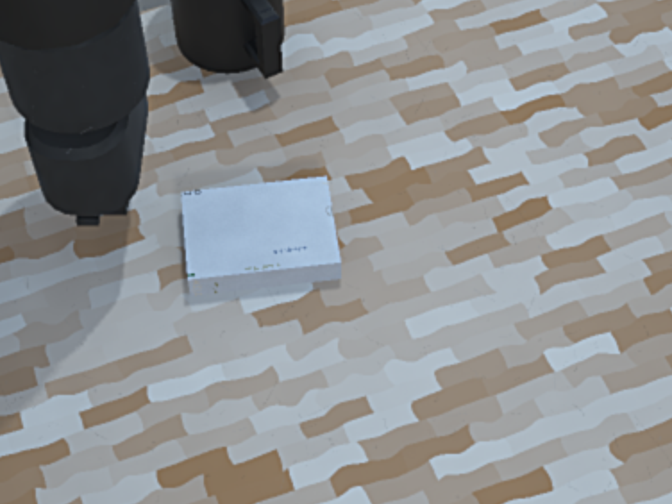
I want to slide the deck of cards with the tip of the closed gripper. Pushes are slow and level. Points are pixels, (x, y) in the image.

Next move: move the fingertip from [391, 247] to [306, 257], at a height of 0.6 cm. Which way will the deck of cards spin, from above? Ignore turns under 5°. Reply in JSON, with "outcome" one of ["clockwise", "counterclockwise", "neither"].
{"outcome": "clockwise"}
